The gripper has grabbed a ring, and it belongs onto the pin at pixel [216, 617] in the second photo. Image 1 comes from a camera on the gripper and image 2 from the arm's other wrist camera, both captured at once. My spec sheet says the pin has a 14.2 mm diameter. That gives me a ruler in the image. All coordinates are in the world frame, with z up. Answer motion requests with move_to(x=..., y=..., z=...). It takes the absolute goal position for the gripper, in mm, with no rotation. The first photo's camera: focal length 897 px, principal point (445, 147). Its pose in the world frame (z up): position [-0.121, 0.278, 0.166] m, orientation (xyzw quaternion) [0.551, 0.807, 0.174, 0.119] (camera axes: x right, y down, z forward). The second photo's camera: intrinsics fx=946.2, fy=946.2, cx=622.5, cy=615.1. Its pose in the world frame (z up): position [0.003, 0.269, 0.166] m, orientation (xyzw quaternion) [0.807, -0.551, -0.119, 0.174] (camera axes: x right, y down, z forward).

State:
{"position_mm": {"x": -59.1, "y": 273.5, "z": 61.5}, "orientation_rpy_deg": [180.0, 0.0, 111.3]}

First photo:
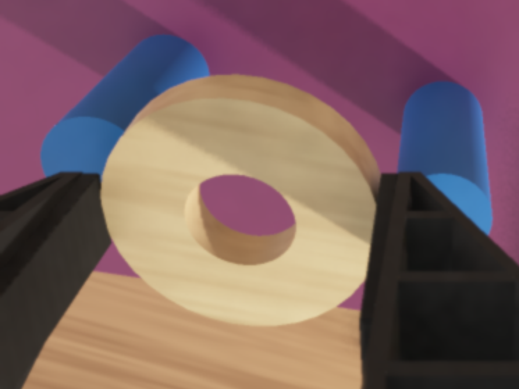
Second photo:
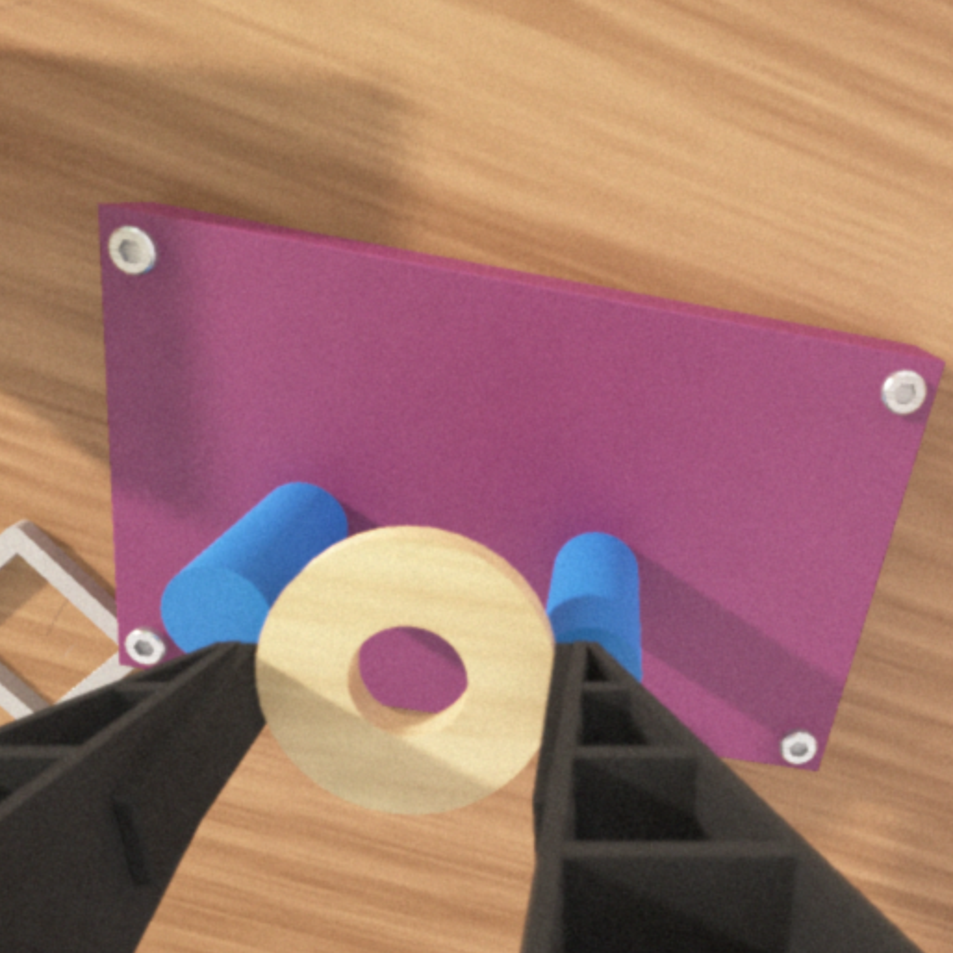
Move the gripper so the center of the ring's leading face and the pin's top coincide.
move_to(x=-63.4, y=299.5, z=58.9)
